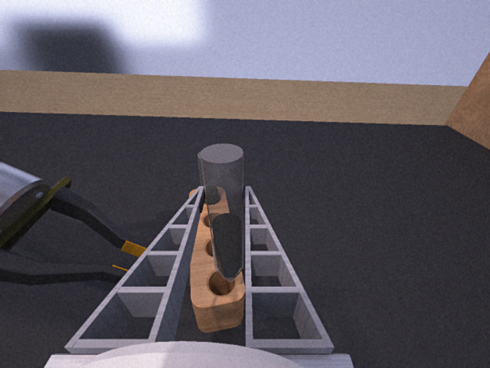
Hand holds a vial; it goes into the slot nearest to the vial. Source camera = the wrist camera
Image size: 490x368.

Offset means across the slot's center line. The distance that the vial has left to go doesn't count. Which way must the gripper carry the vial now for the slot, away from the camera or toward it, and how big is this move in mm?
Away from the camera, 9.4 mm.
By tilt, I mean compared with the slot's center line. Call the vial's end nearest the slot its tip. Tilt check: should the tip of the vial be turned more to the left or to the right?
left
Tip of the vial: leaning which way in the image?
Right
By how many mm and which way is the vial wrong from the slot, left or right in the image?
7.8 mm right
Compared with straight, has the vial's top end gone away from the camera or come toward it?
Away
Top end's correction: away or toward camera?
toward
